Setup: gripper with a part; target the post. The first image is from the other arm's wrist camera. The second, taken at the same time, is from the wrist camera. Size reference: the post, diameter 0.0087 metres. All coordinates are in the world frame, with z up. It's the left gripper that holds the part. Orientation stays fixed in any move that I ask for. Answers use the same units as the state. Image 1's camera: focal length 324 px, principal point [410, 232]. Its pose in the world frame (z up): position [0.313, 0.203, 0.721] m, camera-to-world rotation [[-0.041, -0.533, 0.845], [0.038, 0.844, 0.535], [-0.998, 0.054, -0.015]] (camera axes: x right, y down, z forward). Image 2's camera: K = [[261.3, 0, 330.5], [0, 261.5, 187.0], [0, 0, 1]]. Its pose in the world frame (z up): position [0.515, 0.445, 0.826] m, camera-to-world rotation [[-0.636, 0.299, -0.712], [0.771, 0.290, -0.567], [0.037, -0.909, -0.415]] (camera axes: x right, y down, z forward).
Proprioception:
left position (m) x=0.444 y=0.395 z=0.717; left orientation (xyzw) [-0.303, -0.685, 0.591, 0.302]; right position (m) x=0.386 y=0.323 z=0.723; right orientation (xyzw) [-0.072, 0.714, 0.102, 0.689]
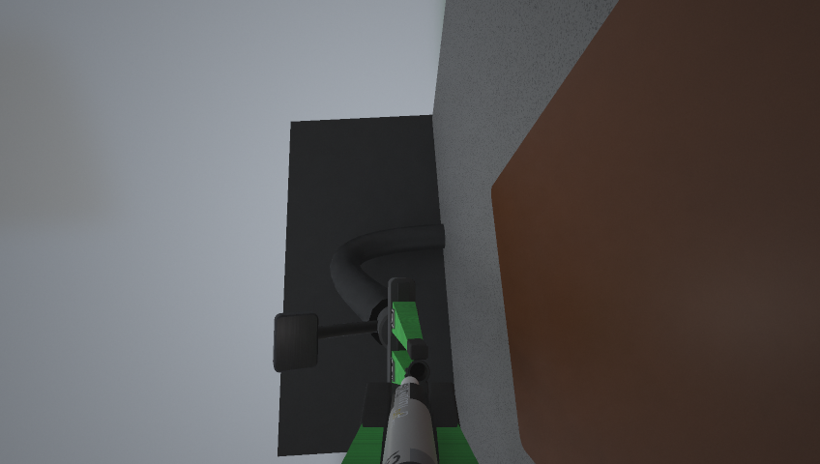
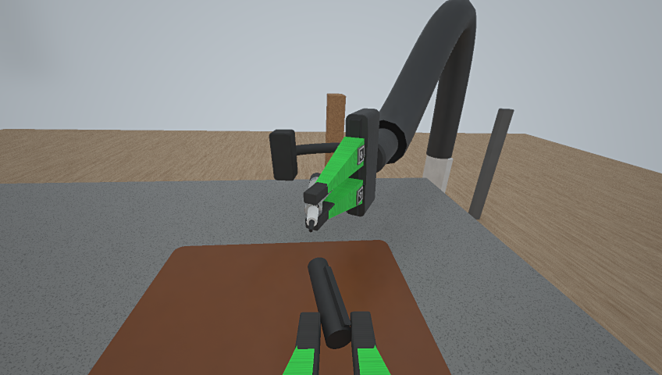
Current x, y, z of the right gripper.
x=0.386 y=0.323 z=0.723

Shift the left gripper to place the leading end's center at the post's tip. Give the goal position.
x=0.425 y=0.372 z=0.722

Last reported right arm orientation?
[-0.072, 0.714, 0.102, 0.689]
